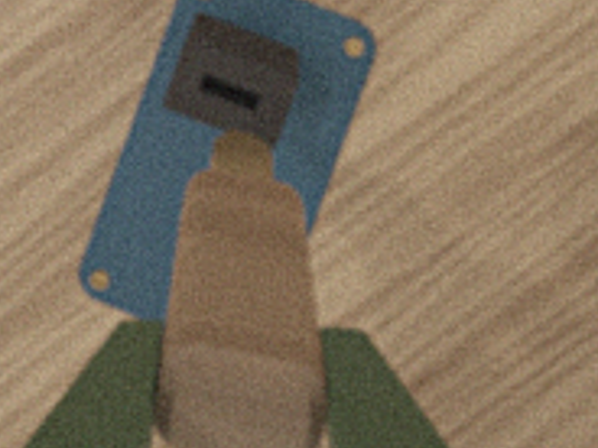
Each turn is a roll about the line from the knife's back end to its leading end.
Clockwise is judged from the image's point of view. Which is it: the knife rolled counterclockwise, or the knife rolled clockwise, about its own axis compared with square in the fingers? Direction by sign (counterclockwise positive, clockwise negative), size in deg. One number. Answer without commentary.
-9
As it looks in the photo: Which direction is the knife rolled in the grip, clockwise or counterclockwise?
clockwise
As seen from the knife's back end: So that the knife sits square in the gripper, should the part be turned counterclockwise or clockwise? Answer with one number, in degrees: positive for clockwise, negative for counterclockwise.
-9
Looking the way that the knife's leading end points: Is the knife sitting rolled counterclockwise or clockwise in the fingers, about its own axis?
clockwise
